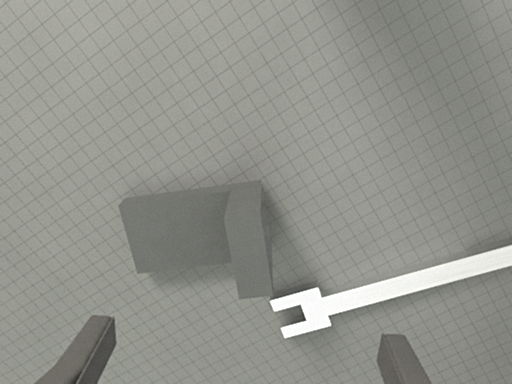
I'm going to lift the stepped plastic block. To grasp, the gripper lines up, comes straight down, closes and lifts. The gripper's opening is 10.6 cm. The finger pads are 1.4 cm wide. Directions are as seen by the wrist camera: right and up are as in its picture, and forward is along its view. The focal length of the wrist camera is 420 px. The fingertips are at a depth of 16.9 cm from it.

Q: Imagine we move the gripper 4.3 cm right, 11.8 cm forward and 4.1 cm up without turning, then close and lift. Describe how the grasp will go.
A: A finger hits the stepped plastic block on the way in.
